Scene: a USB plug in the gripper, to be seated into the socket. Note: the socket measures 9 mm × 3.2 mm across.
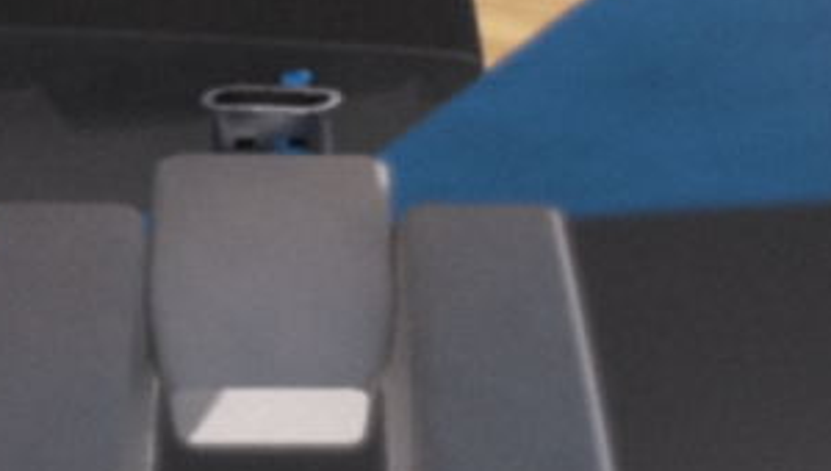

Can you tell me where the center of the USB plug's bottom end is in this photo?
(271, 122)
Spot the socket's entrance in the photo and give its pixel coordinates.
(272, 98)
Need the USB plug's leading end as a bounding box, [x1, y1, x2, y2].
[213, 109, 328, 135]
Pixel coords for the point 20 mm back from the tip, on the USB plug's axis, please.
(270, 353)
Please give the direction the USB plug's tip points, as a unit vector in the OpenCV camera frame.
[-0.01, -0.74, 0.67]
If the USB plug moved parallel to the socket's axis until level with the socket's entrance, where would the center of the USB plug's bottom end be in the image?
(268, 99)
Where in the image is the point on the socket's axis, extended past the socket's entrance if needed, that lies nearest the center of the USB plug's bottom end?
(274, 121)
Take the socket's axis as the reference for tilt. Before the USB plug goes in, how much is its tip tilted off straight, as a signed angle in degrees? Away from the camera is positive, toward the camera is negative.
+28°
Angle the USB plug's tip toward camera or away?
toward
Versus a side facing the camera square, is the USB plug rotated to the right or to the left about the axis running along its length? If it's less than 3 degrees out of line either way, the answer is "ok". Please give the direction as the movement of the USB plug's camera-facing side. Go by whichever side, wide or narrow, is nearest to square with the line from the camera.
ok
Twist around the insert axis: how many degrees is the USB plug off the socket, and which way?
19°, counterclockwise
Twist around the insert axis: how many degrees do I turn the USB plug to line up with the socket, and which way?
19°, clockwise
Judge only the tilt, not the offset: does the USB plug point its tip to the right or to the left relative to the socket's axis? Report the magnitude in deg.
right, 4 degrees
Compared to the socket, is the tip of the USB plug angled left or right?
Right.
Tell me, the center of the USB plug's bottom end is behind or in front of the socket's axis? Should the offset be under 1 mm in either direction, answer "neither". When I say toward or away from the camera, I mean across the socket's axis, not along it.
neither
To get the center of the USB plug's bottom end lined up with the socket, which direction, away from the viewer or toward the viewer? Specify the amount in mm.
toward, 0.1 mm
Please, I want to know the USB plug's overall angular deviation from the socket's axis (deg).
29 degrees
